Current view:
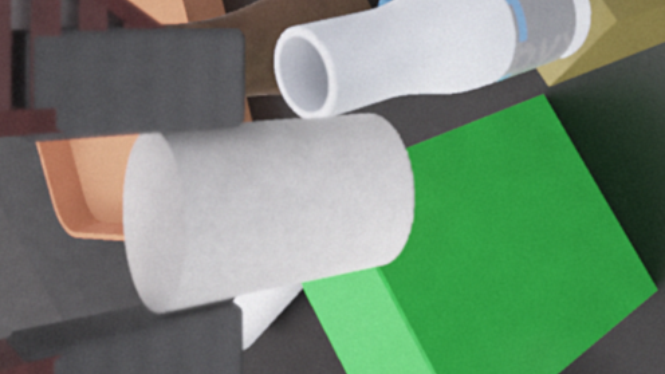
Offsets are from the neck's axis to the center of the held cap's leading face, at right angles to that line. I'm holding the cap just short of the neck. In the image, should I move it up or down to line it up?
up
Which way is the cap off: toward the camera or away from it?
Toward the camera, 12 mm.
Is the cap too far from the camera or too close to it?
Too close to the camera, by 12 mm.
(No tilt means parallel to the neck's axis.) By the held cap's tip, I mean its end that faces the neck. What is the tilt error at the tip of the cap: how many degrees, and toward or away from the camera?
6° toward the camera
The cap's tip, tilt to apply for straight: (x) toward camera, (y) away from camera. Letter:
y
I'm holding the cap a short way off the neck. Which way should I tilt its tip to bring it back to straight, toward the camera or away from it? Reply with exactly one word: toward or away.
away
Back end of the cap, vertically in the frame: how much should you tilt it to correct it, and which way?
13°, down
